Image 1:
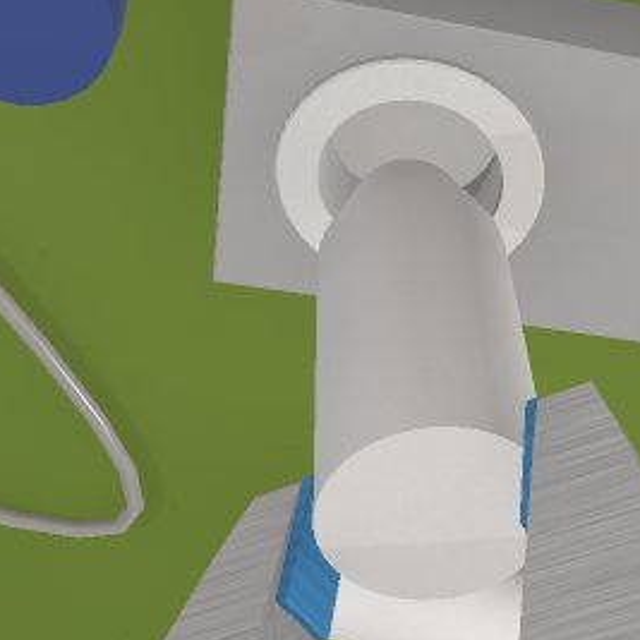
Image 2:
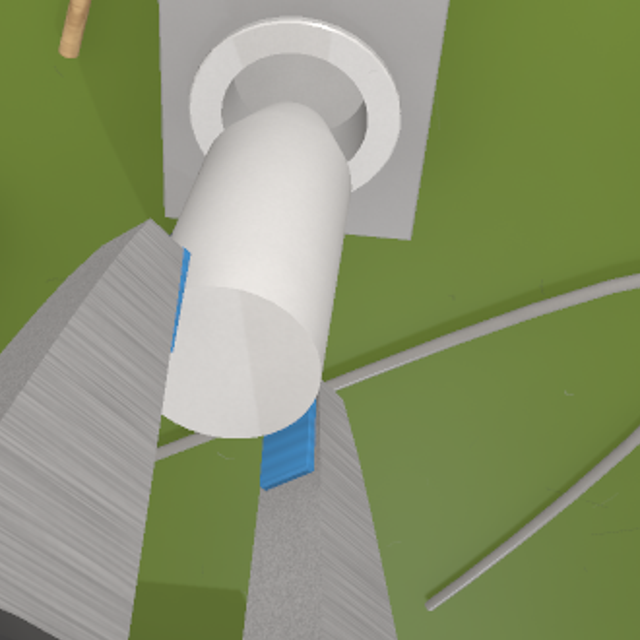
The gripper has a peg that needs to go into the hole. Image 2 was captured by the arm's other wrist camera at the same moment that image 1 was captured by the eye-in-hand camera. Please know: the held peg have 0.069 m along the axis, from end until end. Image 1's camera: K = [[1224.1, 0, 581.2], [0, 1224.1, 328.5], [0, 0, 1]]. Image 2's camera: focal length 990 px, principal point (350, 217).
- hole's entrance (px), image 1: (411, 182)
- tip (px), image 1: (407, 206)
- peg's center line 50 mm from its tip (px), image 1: (426, 410)
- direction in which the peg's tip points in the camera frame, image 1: [-0.16, -0.60, 0.79]
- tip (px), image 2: (289, 140)
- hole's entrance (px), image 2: (294, 119)
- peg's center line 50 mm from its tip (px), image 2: (246, 287)
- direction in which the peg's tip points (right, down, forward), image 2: [0.08, -0.53, 0.85]
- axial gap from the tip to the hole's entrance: 7.8 mm
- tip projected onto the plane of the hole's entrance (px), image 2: (292, 120)
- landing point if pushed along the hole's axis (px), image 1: (409, 179)

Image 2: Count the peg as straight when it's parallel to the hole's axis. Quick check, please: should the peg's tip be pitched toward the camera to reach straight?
Yes

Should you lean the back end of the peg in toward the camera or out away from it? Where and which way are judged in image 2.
away

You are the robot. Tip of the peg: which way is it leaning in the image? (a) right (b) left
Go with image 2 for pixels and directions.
a

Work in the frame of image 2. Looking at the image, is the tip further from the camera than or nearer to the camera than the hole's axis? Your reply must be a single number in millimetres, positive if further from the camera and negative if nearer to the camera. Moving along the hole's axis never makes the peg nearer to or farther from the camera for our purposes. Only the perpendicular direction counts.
0.3

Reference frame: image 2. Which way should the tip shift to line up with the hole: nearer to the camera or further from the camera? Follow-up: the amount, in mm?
nearer, 0.3 mm

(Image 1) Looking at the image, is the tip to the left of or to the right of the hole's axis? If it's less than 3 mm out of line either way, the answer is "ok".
ok
